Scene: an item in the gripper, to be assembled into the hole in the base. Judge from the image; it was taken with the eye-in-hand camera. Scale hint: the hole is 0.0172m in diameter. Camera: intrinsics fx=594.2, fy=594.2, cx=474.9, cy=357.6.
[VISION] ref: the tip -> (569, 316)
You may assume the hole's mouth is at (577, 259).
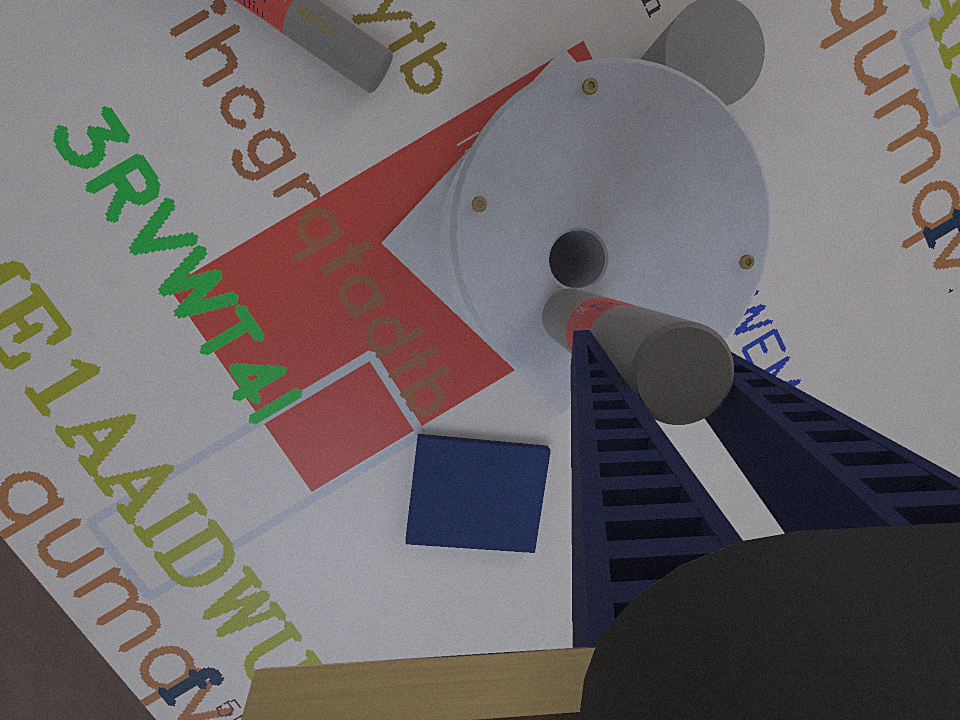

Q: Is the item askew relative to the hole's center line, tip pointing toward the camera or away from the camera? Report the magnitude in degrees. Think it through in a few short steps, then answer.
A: If it were straight, the item would be seen about 16° from end-on
It's seen about 13° from end-on
Its rear end leans 16 - 13 = 3° toward the camera, so its tip points away from the camera
=> 3° away
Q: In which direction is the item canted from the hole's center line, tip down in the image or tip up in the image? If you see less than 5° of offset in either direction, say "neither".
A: neither
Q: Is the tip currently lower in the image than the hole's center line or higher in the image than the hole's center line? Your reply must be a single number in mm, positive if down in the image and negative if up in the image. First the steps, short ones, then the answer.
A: Tip at (569, 316), hole at (577, 259)
Gap along the axis ≈ 2.0 mm
Pushed straight in, it lands at (567, 315)
Its miss has a component of 57.0 px down in the image
Scale that way ≈ 3.37 px/mm
Offset = 57.0 / 3.37 = 16.9 mm
=> 16.9
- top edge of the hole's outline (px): (583, 230)
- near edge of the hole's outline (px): (550, 254)
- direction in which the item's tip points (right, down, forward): [-0.05, -0.18, 0.98]
